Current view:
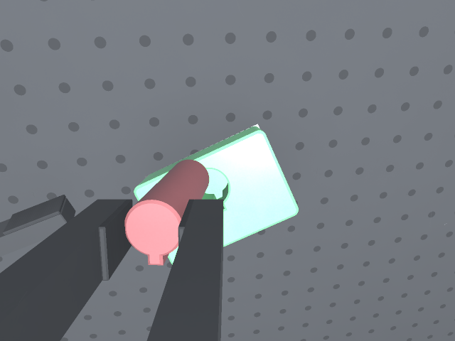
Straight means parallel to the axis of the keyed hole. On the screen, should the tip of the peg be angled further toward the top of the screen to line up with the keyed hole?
No
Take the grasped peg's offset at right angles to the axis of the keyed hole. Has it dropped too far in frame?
No
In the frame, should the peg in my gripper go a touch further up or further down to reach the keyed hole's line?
down
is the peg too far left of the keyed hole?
yes
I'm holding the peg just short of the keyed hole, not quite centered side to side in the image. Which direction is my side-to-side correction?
Rightward.
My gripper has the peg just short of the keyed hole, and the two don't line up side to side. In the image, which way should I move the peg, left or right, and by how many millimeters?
Right, 10 mm
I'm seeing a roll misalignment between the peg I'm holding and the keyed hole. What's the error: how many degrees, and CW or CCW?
25° CW
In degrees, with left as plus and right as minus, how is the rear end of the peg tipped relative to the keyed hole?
+5°
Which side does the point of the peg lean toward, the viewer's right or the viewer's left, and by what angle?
The viewer's right, 5°
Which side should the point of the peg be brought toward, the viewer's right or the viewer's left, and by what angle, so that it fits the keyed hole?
The viewer's left, 5°
